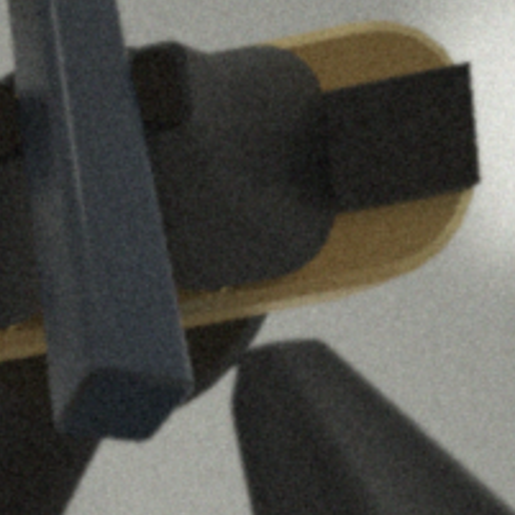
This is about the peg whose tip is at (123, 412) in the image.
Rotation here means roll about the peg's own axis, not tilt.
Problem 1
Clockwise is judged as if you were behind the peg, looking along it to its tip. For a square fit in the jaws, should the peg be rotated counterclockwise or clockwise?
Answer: clockwise

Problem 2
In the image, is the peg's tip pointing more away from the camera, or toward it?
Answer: toward
